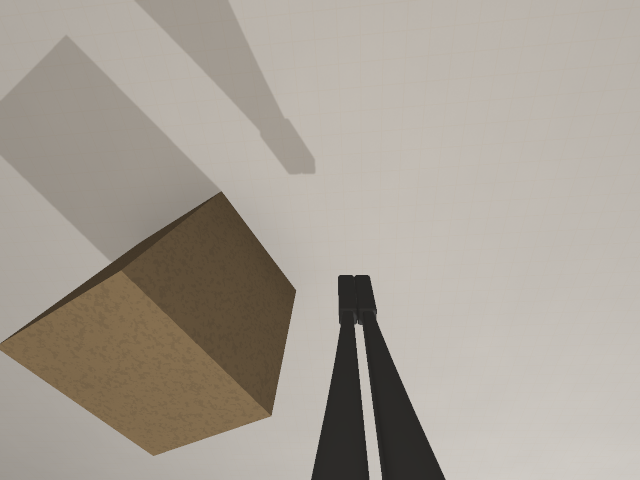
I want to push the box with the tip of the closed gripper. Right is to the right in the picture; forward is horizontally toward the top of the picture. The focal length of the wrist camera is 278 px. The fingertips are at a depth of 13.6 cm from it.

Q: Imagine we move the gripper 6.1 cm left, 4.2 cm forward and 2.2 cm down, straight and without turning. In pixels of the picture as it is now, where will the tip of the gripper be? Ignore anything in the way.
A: [233, 185]

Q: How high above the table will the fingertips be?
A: 3.5 cm

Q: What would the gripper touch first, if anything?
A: Nothing
